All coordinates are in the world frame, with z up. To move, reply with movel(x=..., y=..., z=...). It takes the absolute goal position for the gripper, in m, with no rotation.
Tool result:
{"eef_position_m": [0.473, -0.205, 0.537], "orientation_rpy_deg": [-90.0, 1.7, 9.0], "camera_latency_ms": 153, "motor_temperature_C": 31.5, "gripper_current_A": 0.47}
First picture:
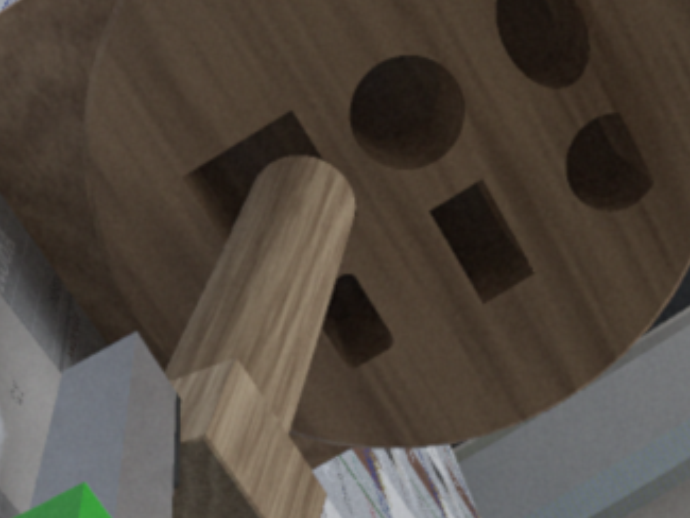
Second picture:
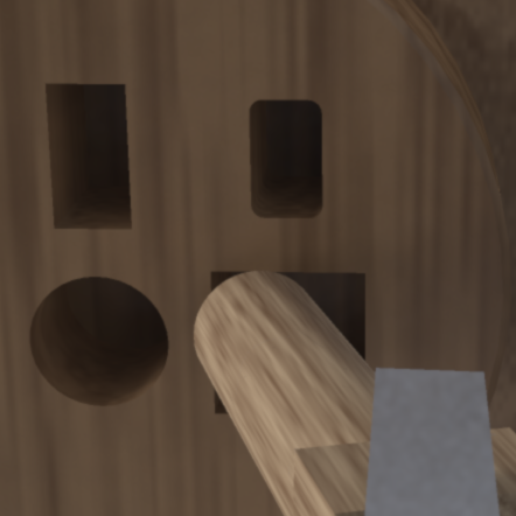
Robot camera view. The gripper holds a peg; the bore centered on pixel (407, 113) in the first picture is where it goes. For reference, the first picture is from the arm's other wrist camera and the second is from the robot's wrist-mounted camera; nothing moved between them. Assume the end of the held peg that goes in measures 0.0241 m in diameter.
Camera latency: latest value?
153 ms
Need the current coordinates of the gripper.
[0.473, -0.205, 0.537]
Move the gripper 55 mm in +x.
movel(x=0.528, y=-0.205, z=0.537)
